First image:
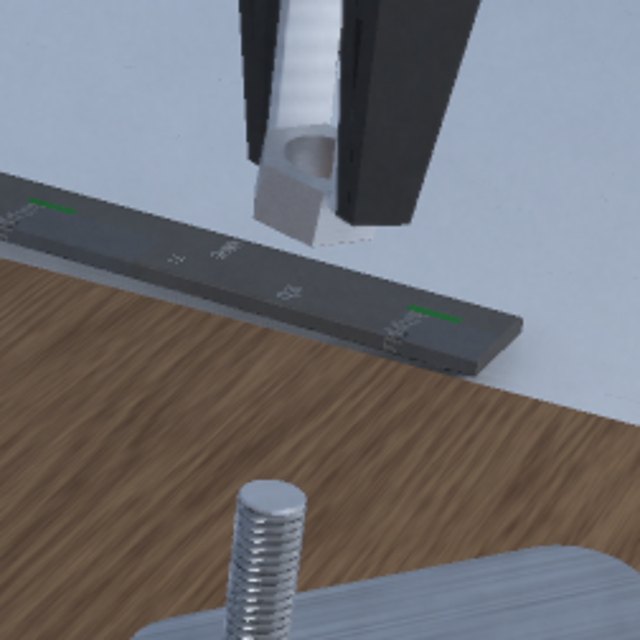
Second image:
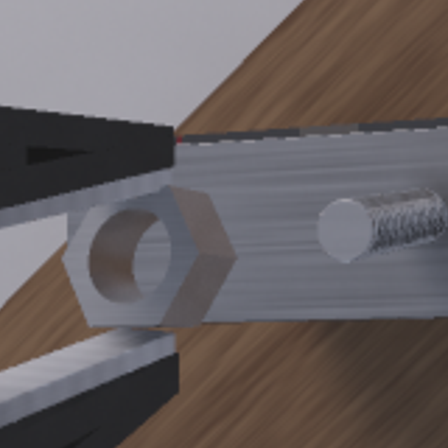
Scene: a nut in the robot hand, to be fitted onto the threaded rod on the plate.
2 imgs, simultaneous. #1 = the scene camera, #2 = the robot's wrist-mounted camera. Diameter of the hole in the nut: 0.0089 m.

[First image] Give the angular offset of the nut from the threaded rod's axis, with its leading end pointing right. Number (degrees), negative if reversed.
-5
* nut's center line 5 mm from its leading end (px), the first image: (322, 172)
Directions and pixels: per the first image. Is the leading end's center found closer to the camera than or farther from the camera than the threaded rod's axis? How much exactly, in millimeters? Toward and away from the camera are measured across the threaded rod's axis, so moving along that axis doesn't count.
farther, 0.4 mm
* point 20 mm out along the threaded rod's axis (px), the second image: (257, 246)
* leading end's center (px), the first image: (313, 212)
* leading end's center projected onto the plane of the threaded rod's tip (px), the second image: (337, 230)
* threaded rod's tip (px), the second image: (344, 230)
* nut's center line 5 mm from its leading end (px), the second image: (141, 257)
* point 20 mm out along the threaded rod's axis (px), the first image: (291, 333)
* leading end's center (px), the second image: (172, 260)
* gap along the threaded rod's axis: 33.9 mm
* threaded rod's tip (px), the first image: (272, 494)
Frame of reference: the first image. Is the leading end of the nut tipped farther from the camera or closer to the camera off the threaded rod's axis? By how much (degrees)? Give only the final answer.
farther, 9°
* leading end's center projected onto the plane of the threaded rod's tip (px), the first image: (279, 493)
